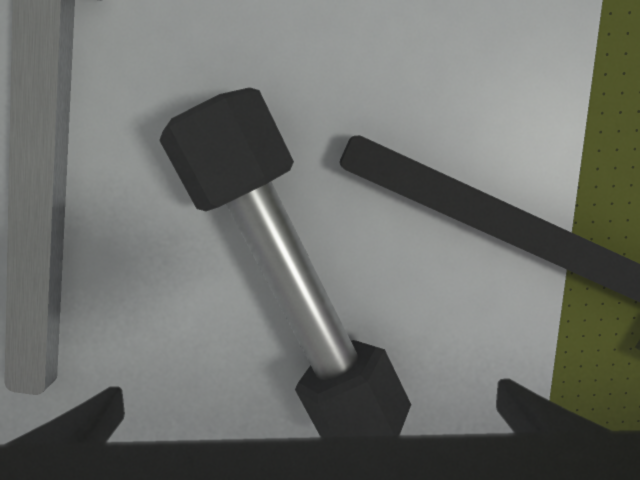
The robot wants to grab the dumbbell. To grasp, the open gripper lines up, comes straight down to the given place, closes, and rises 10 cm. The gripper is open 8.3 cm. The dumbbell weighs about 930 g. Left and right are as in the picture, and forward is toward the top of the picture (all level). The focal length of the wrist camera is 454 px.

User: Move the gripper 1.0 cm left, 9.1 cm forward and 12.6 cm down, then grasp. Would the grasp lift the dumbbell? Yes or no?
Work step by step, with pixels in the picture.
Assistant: Open fingertips: (193, 61) and (377, 60)
Their height above the table: 2.2 cm
Way in: clear.
Between the pads: nothing. They close 0.8 cm to the side of it.
Answer: No

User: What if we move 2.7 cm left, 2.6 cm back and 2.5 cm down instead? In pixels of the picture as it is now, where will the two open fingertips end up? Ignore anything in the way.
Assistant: (71, 437) and (362, 430)

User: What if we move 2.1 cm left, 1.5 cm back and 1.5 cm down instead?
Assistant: (69, 423) and (389, 416)
